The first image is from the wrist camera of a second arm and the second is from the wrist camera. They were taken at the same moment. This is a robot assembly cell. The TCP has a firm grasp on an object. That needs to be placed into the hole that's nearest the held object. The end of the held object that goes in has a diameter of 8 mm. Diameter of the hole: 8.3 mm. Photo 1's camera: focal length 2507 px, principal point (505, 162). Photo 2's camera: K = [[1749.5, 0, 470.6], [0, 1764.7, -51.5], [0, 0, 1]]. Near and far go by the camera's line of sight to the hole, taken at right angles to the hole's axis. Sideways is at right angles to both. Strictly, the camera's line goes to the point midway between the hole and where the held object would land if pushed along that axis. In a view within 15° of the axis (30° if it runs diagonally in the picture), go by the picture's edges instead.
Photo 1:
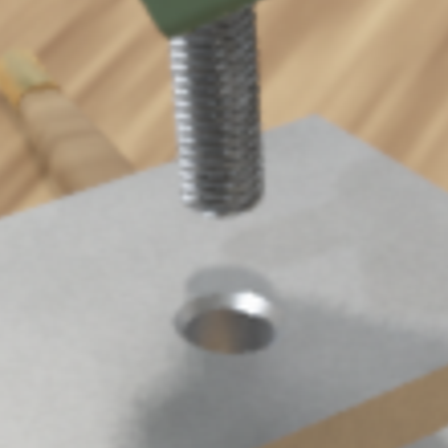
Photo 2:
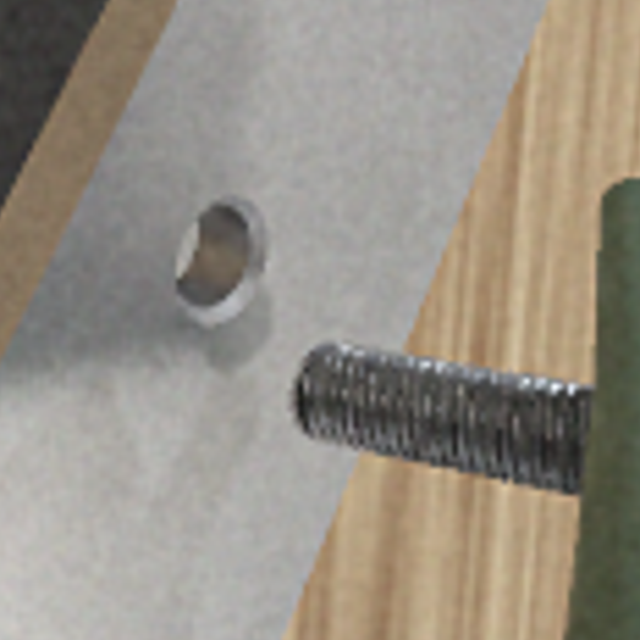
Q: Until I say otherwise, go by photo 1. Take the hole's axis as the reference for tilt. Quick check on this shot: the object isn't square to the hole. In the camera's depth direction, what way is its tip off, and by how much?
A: Away from the camera, 5°

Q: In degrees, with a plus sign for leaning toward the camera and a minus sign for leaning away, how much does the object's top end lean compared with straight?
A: +5°

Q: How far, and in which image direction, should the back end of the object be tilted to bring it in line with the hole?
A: 5° to the right

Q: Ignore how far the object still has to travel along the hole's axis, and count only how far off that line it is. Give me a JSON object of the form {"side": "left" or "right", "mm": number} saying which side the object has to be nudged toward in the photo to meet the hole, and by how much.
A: {"side": "right", "mm": 1.2}

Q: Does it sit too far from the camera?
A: Yes.

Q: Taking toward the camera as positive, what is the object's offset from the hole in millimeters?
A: -10.6 mm
